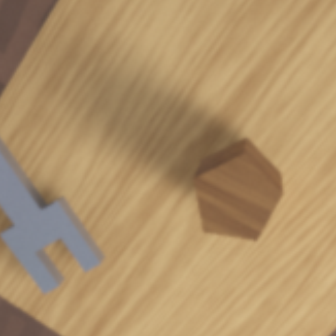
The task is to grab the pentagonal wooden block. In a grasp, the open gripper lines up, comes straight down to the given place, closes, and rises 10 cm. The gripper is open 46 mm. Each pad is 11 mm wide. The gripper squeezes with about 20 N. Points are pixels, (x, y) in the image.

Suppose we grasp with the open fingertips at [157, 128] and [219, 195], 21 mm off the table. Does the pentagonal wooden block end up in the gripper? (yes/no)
no
